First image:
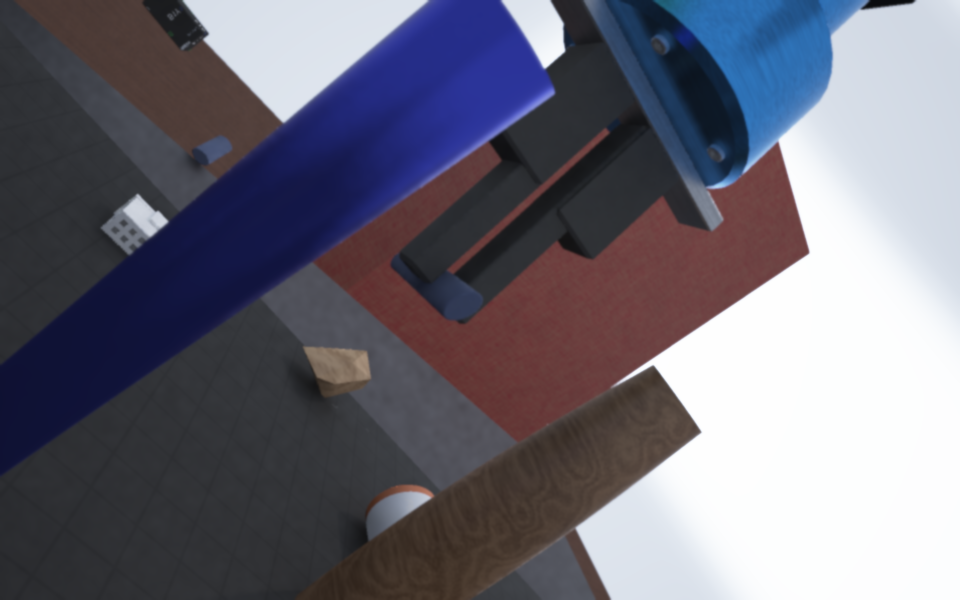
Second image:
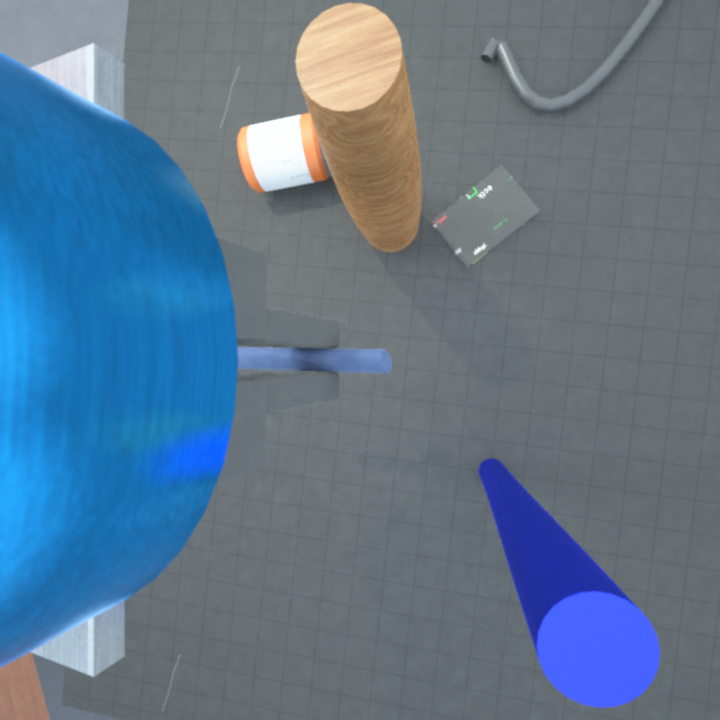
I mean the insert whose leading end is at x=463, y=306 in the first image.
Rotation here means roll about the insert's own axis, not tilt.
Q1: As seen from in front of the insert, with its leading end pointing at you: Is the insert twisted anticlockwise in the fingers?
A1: no
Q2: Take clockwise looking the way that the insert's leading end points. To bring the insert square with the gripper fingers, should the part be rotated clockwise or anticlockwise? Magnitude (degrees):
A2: clockwise, 19°
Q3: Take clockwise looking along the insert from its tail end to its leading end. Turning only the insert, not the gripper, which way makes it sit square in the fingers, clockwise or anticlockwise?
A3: clockwise
